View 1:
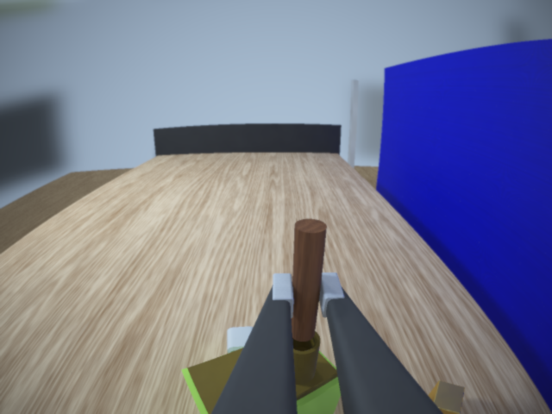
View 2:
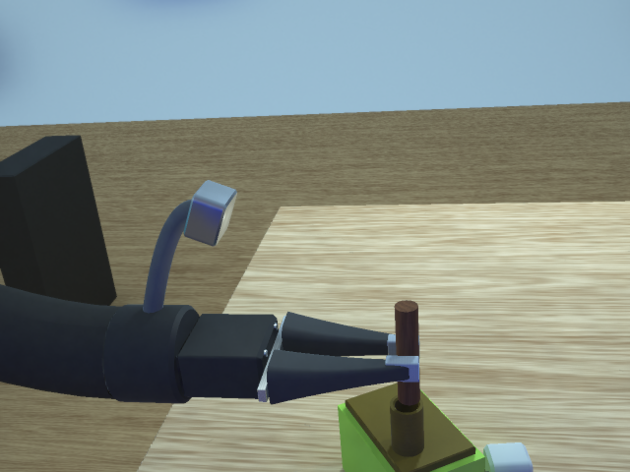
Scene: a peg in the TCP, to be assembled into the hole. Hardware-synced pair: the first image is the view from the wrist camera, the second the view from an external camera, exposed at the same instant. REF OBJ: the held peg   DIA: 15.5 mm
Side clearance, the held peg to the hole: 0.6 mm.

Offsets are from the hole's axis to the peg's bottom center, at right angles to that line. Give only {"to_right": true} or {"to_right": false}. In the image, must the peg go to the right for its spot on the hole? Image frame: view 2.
{"to_right": false}
